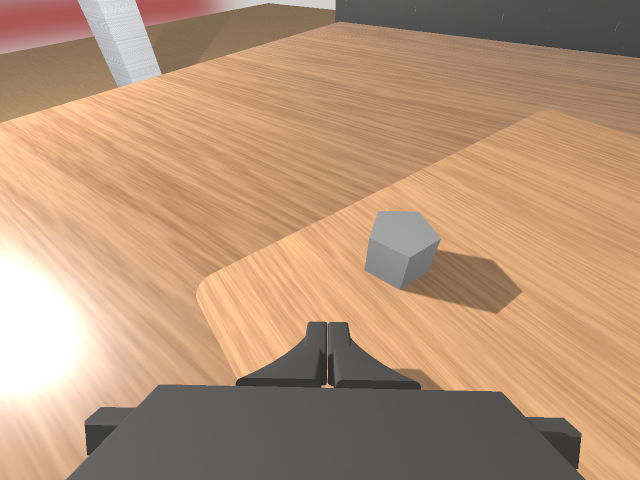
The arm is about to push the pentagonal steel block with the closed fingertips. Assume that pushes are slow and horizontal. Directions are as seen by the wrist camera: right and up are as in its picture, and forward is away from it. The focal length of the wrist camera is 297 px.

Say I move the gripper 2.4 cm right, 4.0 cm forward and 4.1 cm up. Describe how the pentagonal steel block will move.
It slides, and turns clockwise by about 35° (seen from above).

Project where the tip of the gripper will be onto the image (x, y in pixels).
(369, 239)

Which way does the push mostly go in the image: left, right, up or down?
up

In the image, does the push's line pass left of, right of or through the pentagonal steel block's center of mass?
Left of it

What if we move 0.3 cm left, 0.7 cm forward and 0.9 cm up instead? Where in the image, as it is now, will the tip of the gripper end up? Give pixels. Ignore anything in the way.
(320, 309)
